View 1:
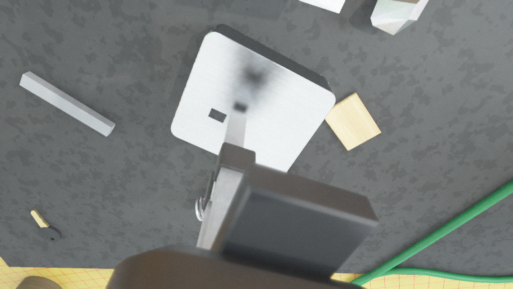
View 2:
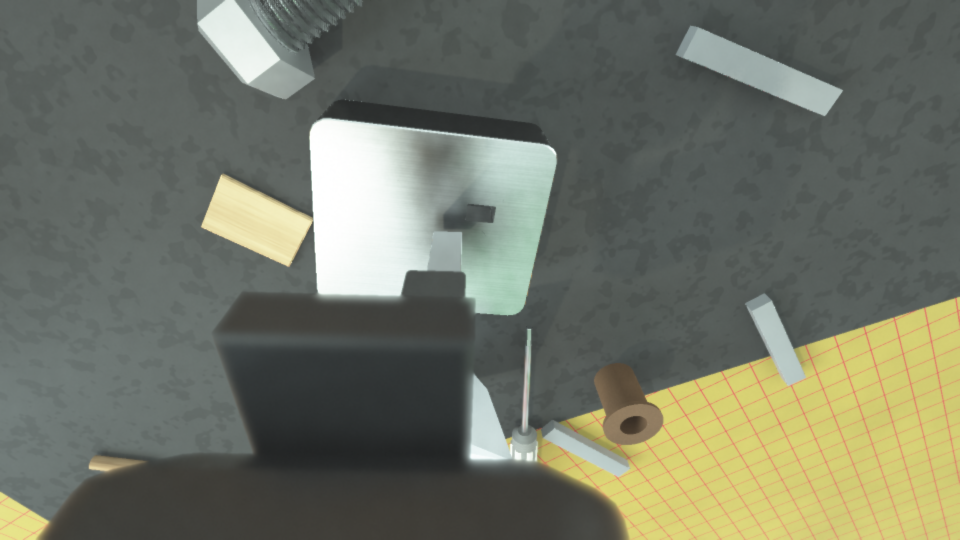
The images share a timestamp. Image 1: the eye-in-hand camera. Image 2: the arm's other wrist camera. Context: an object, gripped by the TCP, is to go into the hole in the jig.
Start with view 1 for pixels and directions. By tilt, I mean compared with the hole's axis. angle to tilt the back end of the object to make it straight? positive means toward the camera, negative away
+2°
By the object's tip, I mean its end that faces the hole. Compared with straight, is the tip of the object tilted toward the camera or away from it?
The tip is tilted 2° toward the camera.
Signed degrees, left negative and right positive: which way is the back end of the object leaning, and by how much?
+3°
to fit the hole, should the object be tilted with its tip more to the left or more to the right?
right
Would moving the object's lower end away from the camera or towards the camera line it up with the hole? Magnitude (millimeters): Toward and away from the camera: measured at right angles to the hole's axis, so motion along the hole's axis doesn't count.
Away, 6.1 mm
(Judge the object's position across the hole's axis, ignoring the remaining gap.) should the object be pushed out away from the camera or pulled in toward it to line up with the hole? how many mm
pushed out away from the camera, 6.1 mm
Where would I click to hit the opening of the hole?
(217, 115)
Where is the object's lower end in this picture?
(237, 119)
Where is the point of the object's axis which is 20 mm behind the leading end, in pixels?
(234, 138)
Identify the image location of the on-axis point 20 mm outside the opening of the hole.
(210, 132)
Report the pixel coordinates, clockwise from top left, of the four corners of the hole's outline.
(211, 107), (227, 114), (223, 123), (207, 116)
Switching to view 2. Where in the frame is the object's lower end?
(447, 239)
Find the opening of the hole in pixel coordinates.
(480, 213)
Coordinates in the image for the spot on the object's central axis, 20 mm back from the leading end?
(444, 268)
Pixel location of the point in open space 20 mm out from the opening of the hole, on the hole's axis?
(484, 240)
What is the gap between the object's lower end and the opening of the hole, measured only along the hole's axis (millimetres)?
7.7 mm
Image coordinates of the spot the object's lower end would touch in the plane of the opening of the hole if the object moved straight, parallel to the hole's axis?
(447, 229)
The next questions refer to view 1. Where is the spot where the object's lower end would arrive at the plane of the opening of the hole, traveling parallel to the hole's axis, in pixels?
(238, 113)
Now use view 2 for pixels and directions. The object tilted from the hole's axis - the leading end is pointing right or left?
Right
